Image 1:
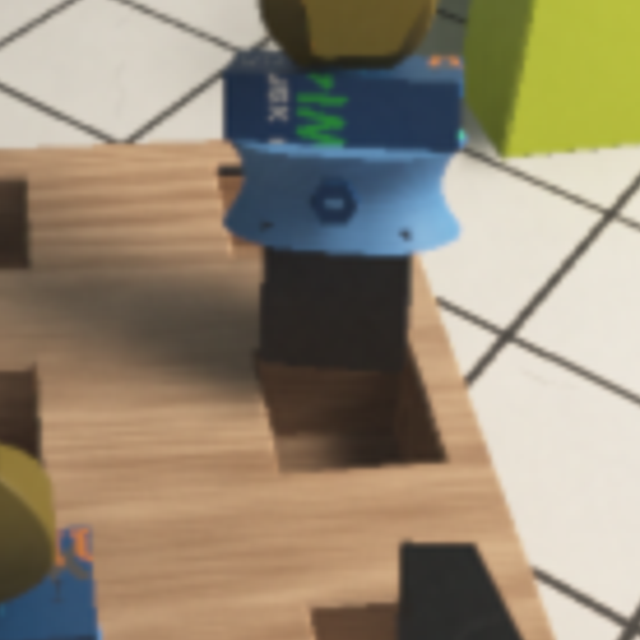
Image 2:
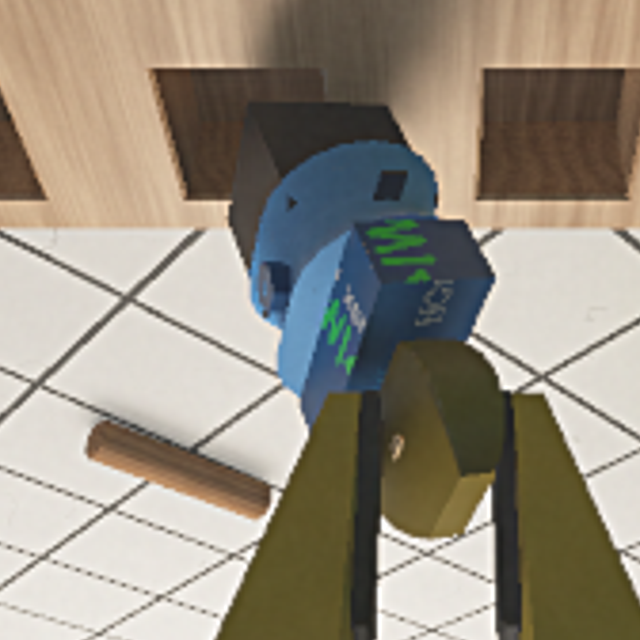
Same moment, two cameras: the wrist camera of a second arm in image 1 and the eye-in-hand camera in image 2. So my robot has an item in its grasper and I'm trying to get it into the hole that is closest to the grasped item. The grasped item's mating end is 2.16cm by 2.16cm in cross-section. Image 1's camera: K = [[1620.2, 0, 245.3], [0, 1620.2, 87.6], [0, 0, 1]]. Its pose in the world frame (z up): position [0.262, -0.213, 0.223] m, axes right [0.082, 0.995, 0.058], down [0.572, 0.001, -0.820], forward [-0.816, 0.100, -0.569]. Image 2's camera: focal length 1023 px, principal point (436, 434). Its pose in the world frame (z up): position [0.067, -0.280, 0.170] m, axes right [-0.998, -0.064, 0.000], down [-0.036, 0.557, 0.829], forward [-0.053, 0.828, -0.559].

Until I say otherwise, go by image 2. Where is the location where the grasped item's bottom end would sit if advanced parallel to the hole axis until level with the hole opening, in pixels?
(305, 138)
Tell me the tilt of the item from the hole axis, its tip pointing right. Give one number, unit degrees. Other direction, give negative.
-20
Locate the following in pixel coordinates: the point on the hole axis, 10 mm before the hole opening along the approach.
(243, 183)
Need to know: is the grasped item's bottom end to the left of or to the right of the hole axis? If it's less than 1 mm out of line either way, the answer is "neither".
right
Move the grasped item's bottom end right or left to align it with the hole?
left
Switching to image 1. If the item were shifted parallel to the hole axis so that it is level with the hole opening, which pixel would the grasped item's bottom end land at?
(335, 363)
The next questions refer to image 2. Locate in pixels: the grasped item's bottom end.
(303, 159)
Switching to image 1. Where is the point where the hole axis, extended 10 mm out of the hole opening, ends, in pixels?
(352, 356)
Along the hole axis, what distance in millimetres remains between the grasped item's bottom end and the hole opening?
4.7 mm
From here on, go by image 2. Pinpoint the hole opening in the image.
(249, 139)
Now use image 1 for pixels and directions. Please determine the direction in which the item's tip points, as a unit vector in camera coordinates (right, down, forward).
[-0.01, 0.97, 0.24]
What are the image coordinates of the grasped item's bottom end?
(337, 342)
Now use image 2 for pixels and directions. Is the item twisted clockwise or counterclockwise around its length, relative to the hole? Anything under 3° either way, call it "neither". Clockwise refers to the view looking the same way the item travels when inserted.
clockwise
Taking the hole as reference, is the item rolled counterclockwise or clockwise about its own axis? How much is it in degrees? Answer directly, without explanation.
18° clockwise
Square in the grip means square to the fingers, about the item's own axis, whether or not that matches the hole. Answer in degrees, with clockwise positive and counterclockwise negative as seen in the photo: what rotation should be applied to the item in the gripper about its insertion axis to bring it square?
-18°
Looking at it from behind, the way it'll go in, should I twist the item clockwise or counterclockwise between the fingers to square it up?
counterclockwise
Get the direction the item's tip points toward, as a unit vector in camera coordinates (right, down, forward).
[-0.36, -0.78, 0.51]
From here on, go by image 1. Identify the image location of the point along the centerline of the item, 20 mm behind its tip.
(341, 219)
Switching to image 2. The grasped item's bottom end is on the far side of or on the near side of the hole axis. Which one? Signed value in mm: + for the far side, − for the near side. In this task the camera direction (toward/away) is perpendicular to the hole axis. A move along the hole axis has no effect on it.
-2.0
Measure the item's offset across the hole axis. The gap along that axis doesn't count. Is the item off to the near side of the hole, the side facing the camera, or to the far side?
near
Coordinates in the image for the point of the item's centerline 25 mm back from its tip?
(355, 273)
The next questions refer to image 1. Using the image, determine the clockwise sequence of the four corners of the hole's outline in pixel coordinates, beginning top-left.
(254, 352), (406, 343), (444, 459), (280, 471)
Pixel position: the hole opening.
(346, 404)
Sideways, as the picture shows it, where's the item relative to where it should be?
Too far left
